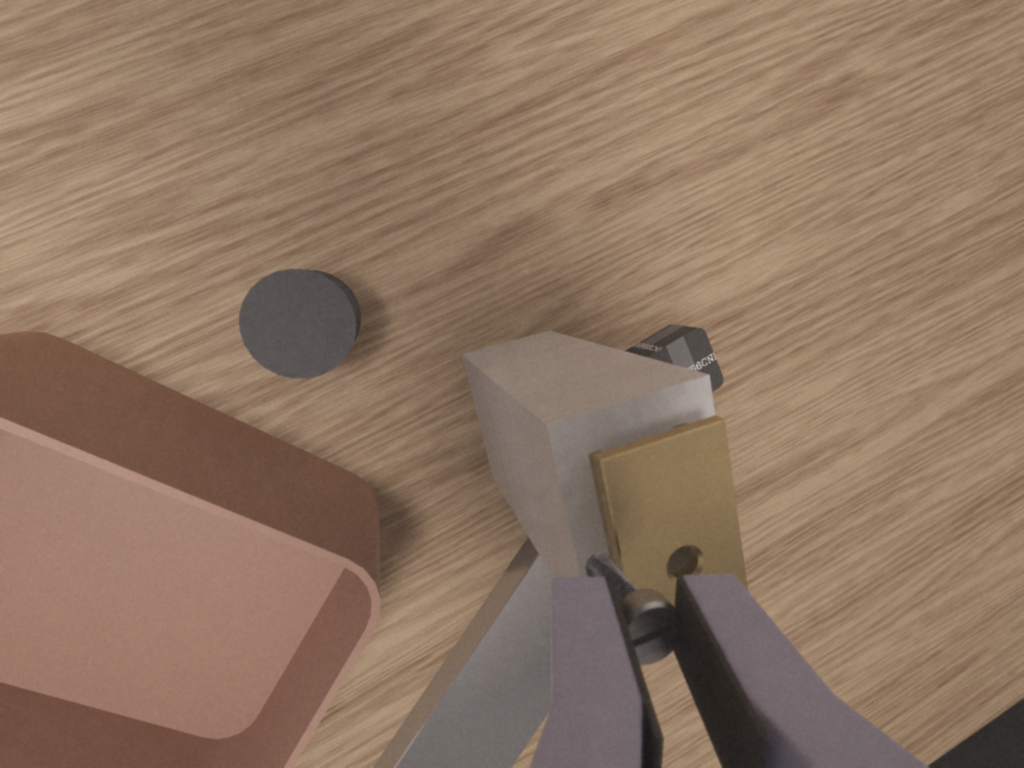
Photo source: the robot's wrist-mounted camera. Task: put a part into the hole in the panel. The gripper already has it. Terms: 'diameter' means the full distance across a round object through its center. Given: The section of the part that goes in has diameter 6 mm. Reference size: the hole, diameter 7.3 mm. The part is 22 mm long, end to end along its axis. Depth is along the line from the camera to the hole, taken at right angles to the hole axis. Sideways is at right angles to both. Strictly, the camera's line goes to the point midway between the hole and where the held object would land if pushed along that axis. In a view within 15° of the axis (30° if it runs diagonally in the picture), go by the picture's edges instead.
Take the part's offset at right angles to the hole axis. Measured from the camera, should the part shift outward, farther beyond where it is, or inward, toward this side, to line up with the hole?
Outward
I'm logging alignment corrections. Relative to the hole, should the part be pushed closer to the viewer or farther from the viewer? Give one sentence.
It should be pushed farther from the viewer.
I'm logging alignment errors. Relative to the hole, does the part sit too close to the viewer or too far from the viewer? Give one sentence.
It sits too close to the viewer.
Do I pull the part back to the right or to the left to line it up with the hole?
right
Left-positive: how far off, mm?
13 mm
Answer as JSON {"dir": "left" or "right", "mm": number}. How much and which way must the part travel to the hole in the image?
{"dir": "right", "mm": 13}
